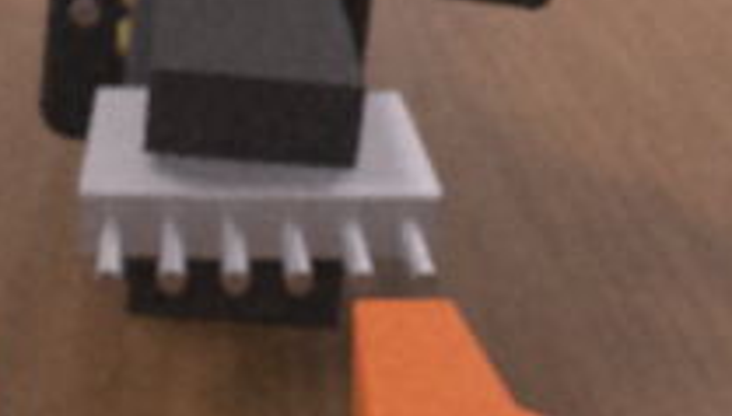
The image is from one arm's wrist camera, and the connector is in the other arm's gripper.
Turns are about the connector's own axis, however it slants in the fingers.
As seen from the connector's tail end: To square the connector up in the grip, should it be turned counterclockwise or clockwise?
Counterclockwise
